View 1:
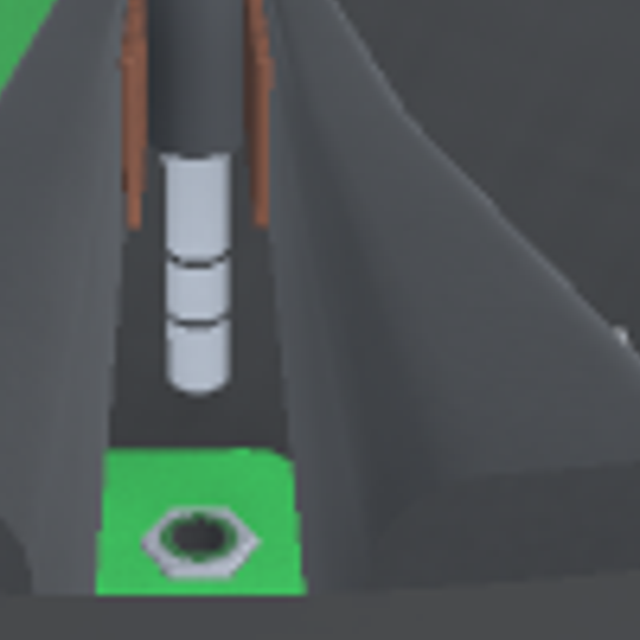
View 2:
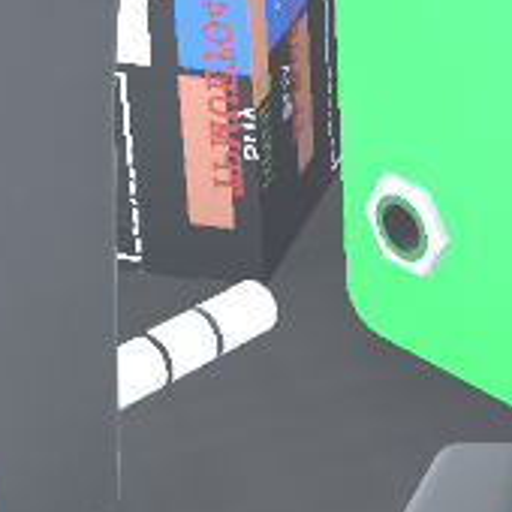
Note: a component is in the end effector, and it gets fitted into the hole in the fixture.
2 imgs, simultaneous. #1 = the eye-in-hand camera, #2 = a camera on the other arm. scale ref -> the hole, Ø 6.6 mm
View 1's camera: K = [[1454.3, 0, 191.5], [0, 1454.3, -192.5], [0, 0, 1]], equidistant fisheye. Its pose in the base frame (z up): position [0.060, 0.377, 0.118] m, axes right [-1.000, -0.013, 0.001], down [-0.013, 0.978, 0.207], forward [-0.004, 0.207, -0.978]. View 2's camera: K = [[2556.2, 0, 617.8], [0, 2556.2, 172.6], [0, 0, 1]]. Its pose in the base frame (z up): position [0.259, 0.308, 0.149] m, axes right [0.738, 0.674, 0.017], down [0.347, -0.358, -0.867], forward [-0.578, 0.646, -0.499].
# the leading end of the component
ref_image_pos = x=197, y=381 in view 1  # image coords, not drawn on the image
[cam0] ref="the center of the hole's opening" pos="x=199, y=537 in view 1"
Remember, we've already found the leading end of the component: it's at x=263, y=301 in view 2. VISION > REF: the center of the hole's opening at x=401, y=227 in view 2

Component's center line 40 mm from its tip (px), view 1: x=195, y=46
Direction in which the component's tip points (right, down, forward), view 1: [0.01, 0.98, 0.21]
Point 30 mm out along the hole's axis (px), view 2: x=217, y=325
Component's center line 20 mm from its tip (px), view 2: x=131, y=371
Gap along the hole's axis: 23 mm
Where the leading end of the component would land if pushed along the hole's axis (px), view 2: x=401, y=228
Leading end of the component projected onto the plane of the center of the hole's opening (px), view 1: x=199, y=537

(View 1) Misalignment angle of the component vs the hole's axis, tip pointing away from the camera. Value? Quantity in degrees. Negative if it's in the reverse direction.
0

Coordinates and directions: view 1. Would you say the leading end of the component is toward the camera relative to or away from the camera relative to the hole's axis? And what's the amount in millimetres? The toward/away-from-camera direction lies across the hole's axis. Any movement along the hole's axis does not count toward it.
0 mm
